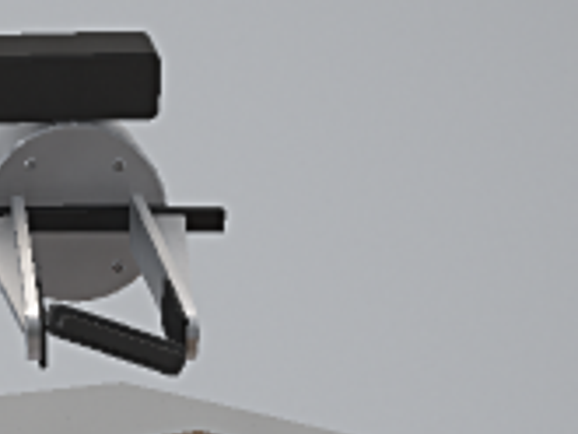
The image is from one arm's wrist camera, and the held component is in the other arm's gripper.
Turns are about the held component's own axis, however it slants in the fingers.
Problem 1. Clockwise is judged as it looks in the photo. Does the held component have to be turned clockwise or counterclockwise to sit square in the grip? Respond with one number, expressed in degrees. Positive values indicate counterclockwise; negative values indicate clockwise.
18.7
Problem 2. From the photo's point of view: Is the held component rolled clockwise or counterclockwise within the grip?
clockwise
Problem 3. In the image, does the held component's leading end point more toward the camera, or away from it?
toward
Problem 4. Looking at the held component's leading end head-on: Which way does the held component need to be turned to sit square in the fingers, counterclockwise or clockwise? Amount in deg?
counterclockwise, 18.7°
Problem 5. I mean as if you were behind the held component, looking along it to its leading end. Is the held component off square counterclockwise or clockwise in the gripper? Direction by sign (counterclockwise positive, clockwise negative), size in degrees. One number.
18.7
